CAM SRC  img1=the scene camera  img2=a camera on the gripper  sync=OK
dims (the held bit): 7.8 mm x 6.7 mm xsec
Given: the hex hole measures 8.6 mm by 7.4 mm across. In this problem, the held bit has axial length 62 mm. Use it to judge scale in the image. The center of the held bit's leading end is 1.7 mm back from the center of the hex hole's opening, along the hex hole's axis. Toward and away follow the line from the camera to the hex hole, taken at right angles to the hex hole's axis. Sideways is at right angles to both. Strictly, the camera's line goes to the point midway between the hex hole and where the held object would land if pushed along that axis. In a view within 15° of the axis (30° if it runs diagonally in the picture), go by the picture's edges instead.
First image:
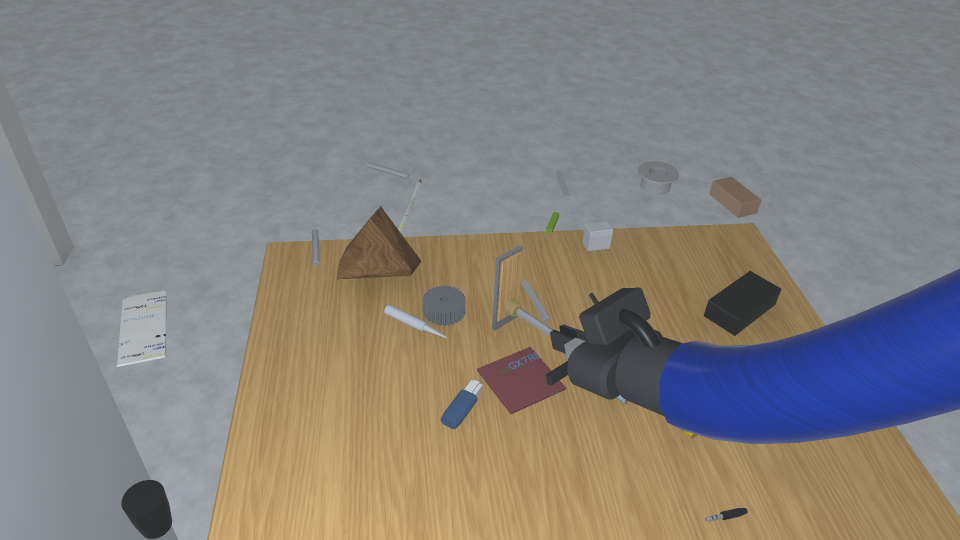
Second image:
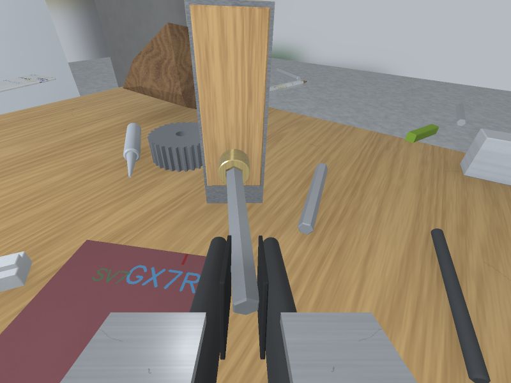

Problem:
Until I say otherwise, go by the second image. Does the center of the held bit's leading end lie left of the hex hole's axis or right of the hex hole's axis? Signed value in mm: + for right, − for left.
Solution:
0

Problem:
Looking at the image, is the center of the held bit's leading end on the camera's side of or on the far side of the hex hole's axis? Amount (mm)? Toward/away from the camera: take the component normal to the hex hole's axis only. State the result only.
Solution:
Camera's side, 1 mm

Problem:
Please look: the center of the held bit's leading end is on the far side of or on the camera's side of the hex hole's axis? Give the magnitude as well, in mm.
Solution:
Camera's side, 1 mm

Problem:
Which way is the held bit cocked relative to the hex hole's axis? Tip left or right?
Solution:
Left

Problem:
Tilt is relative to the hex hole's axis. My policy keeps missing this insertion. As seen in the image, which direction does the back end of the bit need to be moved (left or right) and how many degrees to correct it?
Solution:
Left, 4 degrees
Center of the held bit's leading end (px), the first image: (518, 311)
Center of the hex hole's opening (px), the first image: (517, 310)
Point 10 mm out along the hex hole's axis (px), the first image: (524, 316)
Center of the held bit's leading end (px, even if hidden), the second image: (233, 174)
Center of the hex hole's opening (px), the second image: (234, 174)
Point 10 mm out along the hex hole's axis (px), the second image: (233, 186)
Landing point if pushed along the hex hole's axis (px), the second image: (234, 172)
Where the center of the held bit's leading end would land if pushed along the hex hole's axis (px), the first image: (517, 310)
